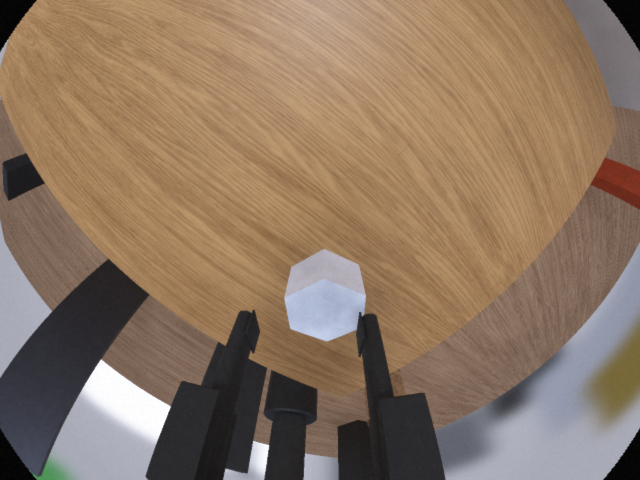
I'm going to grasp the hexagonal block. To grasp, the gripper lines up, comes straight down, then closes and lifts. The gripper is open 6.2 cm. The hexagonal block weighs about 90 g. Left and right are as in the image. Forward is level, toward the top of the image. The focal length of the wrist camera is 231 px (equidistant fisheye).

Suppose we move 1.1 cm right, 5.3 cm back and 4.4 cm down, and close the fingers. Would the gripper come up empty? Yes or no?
Yes
